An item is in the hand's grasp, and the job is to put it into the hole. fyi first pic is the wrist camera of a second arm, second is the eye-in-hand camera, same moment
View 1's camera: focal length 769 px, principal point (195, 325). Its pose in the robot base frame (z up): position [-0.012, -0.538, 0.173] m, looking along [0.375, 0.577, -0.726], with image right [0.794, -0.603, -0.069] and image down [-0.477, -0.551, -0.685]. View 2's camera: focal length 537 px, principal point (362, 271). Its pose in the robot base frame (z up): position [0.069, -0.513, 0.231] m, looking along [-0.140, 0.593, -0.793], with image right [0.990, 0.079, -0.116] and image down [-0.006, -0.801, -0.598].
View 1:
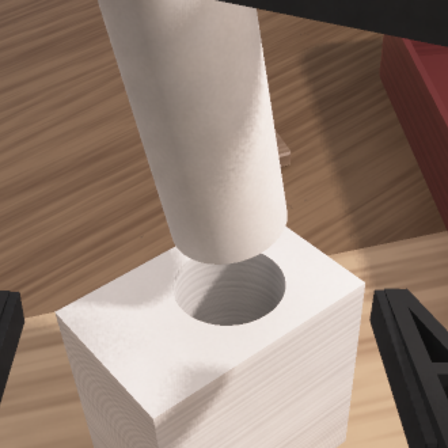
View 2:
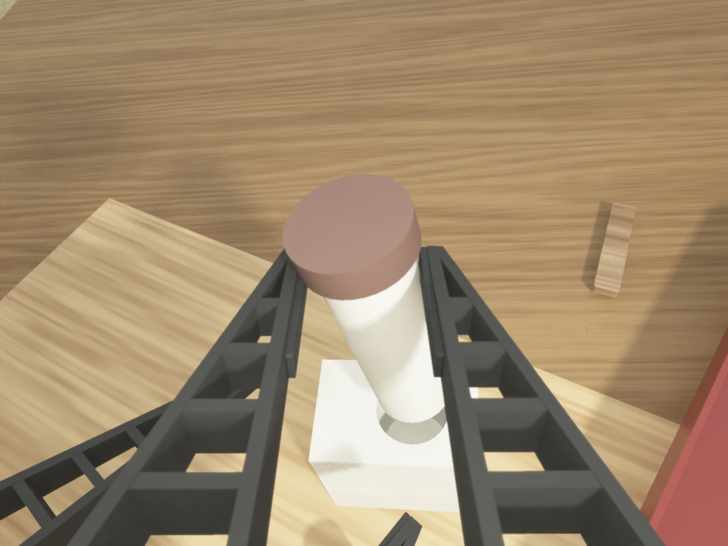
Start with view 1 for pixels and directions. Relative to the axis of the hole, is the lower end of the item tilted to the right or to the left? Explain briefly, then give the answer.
Lower end at (229, 225)
30 mm back along its center line: (200, 98)
If it were straight, that would be at (223, 90)
The difference has a component of 23.3 px to the left
At about 5.79 px/mm, that's 23.3 / 5.79 = 4.0 mm
Its rear end leans asin(4.0 / 30) = 8° that way, so its lower end points to the right
=> Right
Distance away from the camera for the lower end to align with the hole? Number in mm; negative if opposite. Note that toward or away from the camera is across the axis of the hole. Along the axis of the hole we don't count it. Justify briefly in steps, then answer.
View 1: lower end at (229, 225), hole at (228, 284)
View 2: lower end at (414, 388), hole at (412, 408)
Let g be the gap along the axis, d the offset away from view 1's camera, and s the offset to the right in view 1
s ≈ 0.7 mm
In view 1 it looks 11.9 mm out along the axis: 0.72 g + 0.69 d = 11.9
In view 2 it looks 1.3 mm across the axis (right is positive): 0.7 d + 0.71 s = 1.3
Solving: g = 15.4 mm, d = 1.1 mm
=> -1.1
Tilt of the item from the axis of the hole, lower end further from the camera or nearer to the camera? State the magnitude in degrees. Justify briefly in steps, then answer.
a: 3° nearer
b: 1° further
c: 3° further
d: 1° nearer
If it were straight, the item would be seen about 51° from end-on
It's seen about 48° from end-on
Its rear end leans 51 - 48 = 3° nearer to the camera, so its lower end points further from the camera
=> c
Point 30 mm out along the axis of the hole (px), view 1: (222, 168)
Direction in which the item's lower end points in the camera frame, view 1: [0.20, 0.63, 0.75]
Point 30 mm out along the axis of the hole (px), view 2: (407, 368)
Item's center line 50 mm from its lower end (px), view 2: (376, 295)
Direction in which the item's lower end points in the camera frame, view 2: [0.25, 0.62, 0.74]
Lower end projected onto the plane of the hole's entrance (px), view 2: (415, 407)
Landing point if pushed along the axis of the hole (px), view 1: (232, 280)
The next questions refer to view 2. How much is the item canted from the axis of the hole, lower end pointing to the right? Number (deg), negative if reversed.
+8
